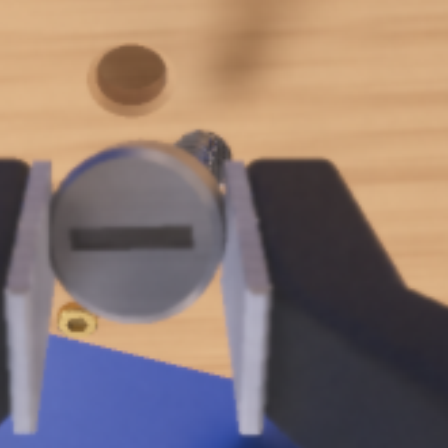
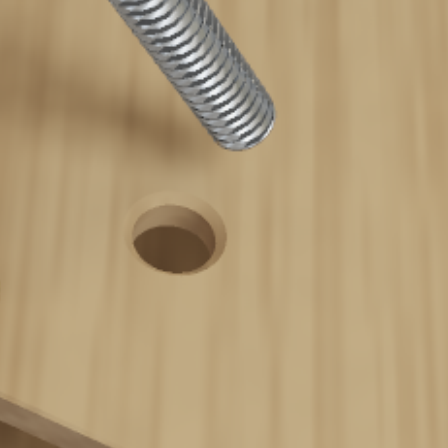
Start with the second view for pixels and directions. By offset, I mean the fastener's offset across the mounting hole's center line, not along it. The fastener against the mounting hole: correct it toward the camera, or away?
toward the camera
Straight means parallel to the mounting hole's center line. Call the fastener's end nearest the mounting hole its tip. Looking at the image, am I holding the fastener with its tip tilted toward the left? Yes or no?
No
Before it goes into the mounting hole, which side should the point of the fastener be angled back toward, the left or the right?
It should be angled back toward the left.
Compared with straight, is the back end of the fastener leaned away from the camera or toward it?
Toward the camera
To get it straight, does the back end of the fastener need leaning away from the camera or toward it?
Away from the camera
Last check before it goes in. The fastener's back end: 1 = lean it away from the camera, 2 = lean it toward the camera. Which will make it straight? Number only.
1
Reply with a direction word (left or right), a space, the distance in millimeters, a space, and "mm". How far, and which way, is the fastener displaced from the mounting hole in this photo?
right 5 mm
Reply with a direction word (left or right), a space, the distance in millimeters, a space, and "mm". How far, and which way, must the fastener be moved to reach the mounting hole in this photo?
left 5 mm
